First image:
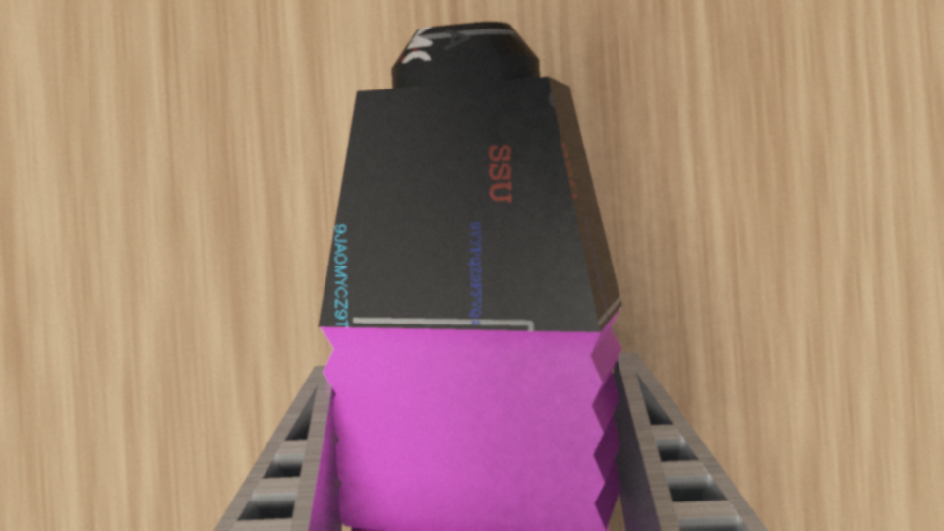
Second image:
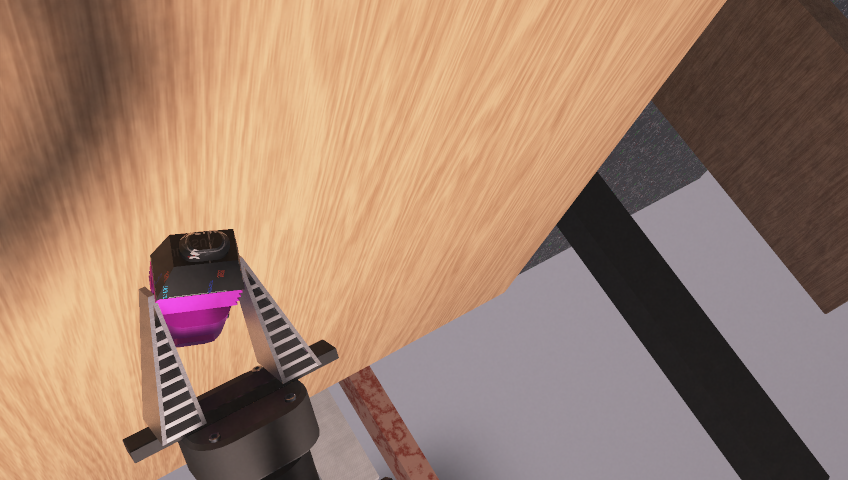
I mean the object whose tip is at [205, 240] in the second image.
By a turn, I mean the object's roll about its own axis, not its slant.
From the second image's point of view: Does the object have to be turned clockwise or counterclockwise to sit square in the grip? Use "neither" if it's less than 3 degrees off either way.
Counterclockwise
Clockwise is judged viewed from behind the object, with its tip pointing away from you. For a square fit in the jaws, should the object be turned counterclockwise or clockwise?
Clockwise
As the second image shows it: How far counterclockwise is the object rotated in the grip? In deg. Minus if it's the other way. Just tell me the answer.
-18
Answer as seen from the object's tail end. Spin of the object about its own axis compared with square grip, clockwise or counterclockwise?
Counterclockwise
